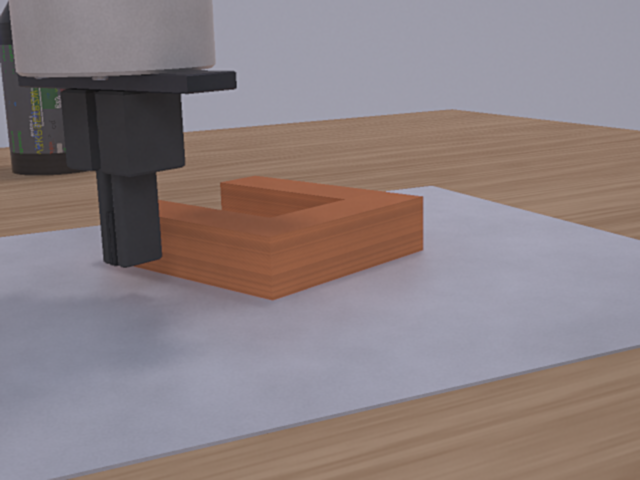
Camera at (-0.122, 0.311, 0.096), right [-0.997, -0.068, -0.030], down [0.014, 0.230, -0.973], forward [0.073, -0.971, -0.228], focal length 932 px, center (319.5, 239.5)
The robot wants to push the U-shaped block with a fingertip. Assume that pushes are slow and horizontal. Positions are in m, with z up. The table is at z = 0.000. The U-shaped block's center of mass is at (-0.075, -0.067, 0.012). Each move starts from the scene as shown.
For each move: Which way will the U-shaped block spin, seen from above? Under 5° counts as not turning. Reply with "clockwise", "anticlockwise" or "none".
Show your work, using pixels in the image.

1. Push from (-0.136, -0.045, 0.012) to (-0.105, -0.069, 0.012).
Center of mass: (274, 230)
Path: (423, 239) to (346, 227)
Looking along the push, its line passes 0.021 m right of the center of mass.
Pushing on the right turns it counterclockwise.
Answer: anticlockwise

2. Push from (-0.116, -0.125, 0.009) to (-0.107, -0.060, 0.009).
Center of mass: (274, 230)
Path: (373, 207) to (350, 239)
Looking along the push, its line passes 0.033 m left of the center of mass.
Pushing on the left turns it clockwise.
Answer: clockwise

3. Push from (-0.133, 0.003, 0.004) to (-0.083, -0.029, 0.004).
Center of mass: (274, 230)
Path: (420, 293) to (284, 270)
Looking along the push, its line passes 0.027 m left of the center of mass.
Pushing on the left turns it clockwise.
Answer: clockwise

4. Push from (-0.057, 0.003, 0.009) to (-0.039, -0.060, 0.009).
Center of mass: (274, 230)
Path: (199, 282) to (187, 241)
Looking along the push, its line passes 0.036 m left of the center of mass.
Pushing on the left turns it clockwise.
Answer: clockwise

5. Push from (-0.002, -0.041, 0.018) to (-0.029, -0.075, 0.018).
Center of mass: (274, 230)
Path: (82, 230) to (167, 212)
Looking along the push, its line passes 0.041 m left of the center of mass.
Pushing on the left turns it clockwise.
Answer: clockwise

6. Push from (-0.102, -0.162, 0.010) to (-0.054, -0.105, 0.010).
Center of mass: (274, 230)
Path: (347, 191) to (239, 215)
Looking along the push, its line passes 0.040 m right of the center of mass.
Pushing on the right turns it counterclockwise.
Answer: anticlockwise

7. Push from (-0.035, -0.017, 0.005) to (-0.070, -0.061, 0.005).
Center of mass: (274, 230)
Path: (153, 278) to (260, 248)
Looking along the push, its line passes 0.001 m left of the center of mass.
That leaves almost no lever to turn it.
Answer: none

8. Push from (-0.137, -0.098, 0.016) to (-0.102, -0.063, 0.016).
Center of mass: (274, 230)
Path: (420, 201) to (338, 220)
Looking along the push, its line passes 0.022 m left of the center of mass.
Pushing on the left turns it clockwise.
Answer: clockwise
